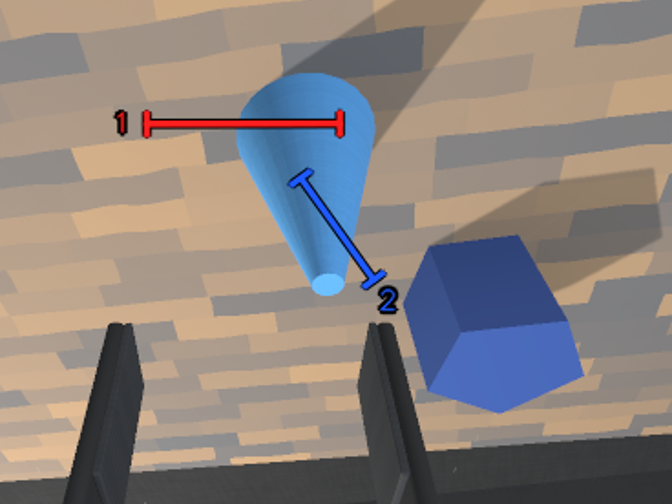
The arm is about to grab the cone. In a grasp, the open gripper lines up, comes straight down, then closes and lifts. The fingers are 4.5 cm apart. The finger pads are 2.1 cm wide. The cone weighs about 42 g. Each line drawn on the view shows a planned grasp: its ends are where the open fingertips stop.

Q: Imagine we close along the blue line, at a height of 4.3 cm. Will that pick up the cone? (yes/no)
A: yes
